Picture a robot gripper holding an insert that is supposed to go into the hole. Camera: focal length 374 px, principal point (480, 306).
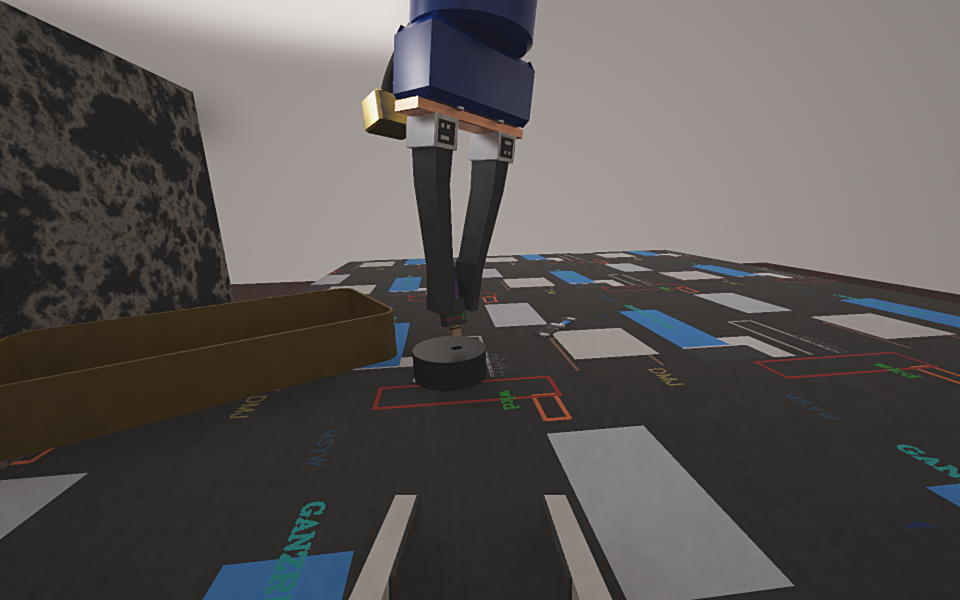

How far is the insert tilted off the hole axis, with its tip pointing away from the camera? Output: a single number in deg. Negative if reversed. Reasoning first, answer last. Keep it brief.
If it were straight, the insert would be seen about 71° from end-on
It's seen about 80° from end-on
Its back end leans 80 - 71 = 9° away from the camera, so its tip points toward the camera
Final answer: -9
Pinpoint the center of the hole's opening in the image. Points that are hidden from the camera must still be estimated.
(456, 347)
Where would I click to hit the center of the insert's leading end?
(456, 336)
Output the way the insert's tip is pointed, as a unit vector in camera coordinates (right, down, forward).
[0.15, 0.98, 0.10]
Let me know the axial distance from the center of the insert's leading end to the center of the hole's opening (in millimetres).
8.8
